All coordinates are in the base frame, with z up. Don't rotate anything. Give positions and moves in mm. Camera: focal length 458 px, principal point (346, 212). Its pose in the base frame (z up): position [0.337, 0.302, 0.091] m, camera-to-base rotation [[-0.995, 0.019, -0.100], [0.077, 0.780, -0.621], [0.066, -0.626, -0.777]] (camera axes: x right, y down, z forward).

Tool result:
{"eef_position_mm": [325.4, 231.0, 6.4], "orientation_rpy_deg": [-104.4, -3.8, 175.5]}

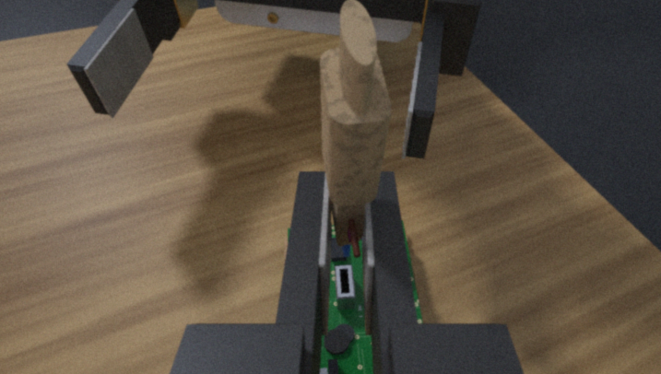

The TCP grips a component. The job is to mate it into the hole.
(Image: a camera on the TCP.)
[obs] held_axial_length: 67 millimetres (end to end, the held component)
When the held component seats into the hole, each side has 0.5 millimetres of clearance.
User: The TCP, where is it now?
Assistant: [325.4, 231.0, 6.4]

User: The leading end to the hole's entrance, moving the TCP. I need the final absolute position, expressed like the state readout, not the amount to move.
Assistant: [323.9, 229.5, -14.5]
